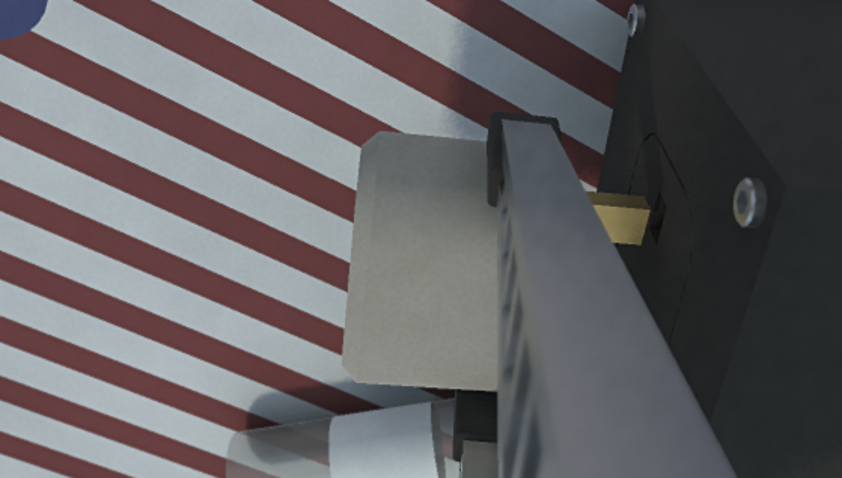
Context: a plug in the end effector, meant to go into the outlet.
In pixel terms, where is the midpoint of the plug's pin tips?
x=630, y=279
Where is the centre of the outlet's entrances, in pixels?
x=643, y=275
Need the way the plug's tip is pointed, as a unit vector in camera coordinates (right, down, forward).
[0.99, 0.09, 0.12]
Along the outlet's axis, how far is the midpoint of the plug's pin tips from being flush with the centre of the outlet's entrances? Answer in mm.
2.5 mm
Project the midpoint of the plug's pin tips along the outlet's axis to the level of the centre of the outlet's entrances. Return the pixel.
x=645, y=280
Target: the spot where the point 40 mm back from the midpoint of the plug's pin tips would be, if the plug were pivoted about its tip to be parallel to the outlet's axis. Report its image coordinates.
x=377, y=266
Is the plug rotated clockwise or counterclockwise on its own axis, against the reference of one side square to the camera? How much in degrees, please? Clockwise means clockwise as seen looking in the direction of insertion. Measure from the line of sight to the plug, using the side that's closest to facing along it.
Clockwise, 34°
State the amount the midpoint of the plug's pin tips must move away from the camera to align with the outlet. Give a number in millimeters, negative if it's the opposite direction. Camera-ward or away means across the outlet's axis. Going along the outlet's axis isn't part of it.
1.1
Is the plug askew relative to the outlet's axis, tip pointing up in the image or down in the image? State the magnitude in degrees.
Down, 2°
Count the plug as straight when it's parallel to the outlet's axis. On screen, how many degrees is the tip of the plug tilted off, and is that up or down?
2°, down
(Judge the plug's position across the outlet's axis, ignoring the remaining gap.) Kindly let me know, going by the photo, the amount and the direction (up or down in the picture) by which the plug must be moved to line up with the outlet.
Up, 0.7 mm
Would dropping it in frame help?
No
